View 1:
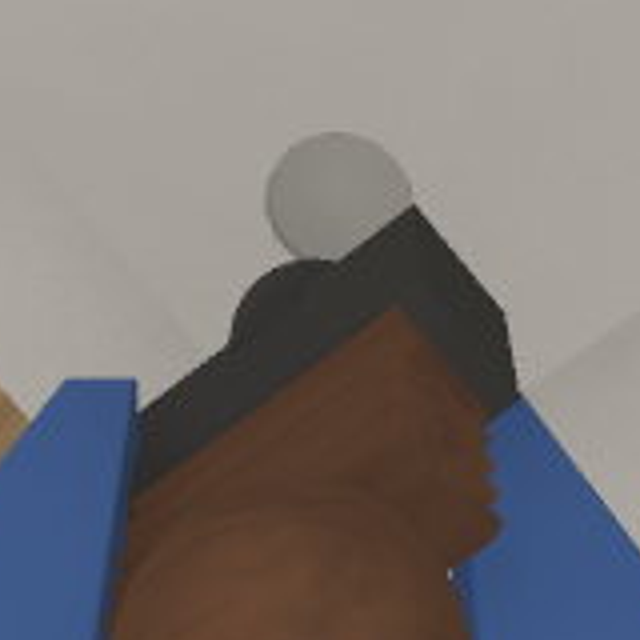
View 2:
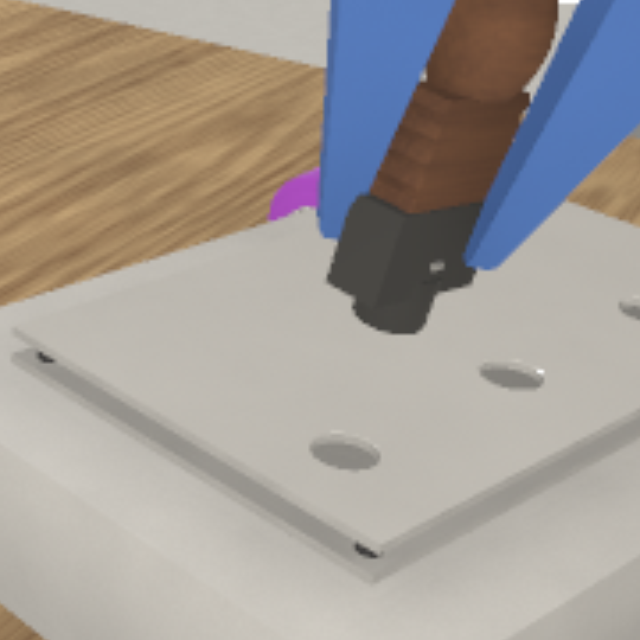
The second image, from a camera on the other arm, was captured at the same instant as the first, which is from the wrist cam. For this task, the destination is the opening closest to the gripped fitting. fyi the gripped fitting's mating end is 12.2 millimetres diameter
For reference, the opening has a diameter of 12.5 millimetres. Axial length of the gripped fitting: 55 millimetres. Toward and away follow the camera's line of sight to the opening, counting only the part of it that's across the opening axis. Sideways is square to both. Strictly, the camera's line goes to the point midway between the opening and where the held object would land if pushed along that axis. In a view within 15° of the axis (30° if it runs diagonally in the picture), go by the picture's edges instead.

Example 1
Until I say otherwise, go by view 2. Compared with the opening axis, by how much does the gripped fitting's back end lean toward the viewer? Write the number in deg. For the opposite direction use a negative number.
-2
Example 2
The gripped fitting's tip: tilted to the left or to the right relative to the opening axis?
Left
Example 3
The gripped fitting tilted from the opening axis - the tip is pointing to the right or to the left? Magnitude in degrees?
Left, 7 degrees
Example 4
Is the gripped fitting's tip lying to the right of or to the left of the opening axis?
Right
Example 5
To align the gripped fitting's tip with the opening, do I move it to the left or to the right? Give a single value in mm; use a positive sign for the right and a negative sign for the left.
-2.3
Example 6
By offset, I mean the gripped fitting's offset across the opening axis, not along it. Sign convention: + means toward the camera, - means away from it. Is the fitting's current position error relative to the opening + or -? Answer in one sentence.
The error is +.
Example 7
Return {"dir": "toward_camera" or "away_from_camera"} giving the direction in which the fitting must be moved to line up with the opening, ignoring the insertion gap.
{"dir": "away_from_camera"}
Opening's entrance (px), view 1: [338, 205]
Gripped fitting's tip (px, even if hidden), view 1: [315, 335]
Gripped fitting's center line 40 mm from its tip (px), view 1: [295, 604]
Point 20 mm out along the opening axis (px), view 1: [302, 285]
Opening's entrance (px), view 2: [345, 451]
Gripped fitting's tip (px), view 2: [387, 318]
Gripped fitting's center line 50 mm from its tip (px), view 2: [496, 6]
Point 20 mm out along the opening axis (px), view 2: [366, 350]
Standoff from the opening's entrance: 26.6 mm
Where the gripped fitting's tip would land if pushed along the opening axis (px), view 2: [357, 455]
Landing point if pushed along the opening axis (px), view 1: [361, 222]
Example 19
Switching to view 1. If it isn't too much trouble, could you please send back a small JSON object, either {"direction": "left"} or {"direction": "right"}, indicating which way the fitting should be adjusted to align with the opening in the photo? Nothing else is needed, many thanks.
{"direction": "left"}
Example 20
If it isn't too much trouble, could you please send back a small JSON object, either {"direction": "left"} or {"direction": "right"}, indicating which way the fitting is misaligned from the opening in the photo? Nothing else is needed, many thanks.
{"direction": "right"}
